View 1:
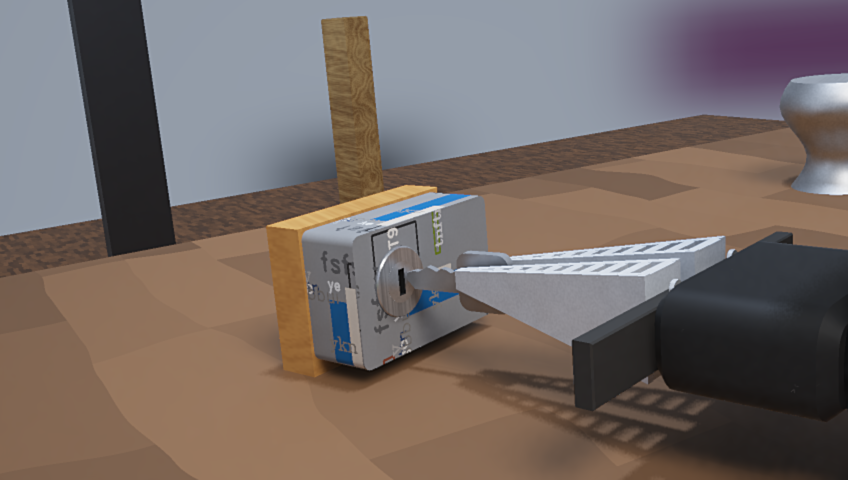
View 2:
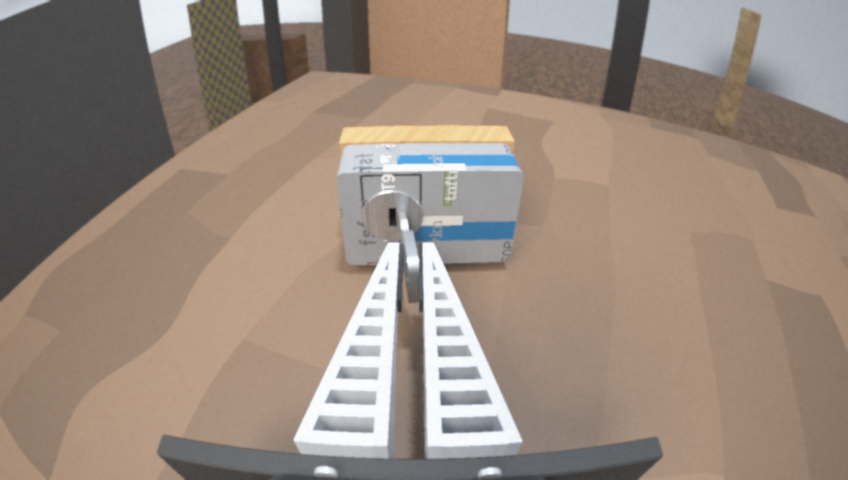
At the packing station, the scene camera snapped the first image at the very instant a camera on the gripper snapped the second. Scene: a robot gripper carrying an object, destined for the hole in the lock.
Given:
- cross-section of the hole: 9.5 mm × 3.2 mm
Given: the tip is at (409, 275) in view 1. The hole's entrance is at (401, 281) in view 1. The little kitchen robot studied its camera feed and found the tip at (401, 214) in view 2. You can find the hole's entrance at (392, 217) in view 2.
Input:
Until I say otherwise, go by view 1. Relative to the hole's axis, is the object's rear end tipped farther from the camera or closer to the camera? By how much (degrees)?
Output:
4° farther
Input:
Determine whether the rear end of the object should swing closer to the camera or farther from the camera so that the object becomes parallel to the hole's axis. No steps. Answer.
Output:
closer
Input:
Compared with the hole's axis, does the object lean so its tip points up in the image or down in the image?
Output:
down
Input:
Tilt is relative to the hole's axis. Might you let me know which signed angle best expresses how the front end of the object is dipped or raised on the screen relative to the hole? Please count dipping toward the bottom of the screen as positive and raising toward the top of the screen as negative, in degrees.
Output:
+2°
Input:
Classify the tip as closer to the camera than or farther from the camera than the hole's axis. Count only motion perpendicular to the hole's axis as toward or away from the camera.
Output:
farther
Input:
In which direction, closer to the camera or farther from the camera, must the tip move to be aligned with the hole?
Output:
closer
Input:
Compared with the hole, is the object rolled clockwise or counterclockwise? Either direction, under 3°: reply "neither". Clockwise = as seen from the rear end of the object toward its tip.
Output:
neither
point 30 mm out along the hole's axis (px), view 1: (470, 291)
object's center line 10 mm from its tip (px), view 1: (432, 277)
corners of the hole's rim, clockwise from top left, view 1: (397, 269), (403, 267), (406, 293), (400, 296)
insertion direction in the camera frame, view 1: [-0.77, -0.08, 0.64]
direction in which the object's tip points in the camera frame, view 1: [-0.82, -0.05, 0.57]
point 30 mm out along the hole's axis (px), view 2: (391, 267)
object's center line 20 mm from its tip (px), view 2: (406, 245)
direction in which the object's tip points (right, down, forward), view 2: [-0.12, -0.60, 0.79]
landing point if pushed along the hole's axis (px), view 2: (401, 214)
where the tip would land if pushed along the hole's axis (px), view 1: (408, 275)
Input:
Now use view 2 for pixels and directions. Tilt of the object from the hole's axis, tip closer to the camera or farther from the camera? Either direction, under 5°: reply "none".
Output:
none
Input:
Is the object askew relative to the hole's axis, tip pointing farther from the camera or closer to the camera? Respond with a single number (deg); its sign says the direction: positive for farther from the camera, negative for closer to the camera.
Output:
1
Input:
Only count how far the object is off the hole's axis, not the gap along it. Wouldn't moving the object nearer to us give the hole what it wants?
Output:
No
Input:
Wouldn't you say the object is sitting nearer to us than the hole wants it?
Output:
Yes
